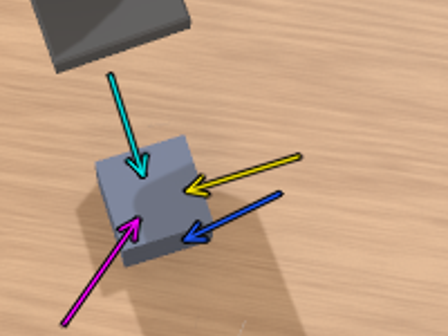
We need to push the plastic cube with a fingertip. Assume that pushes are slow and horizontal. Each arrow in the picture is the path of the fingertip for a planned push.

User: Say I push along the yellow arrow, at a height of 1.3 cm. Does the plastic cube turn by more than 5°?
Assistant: No
